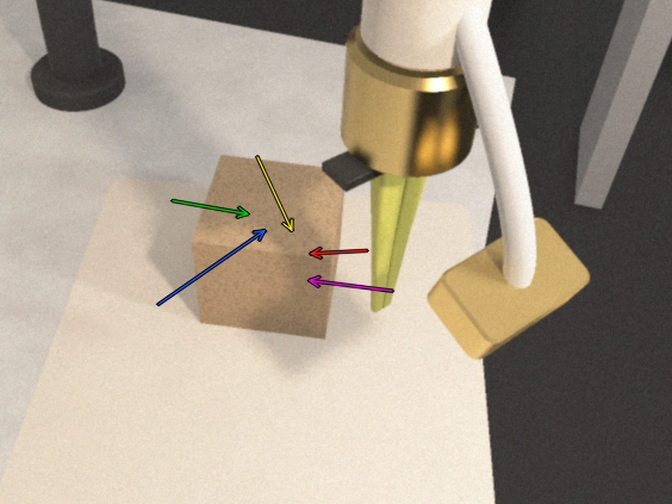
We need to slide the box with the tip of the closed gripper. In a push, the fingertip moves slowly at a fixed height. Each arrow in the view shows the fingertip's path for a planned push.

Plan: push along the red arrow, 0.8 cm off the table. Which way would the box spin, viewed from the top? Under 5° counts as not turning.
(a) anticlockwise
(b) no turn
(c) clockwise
a
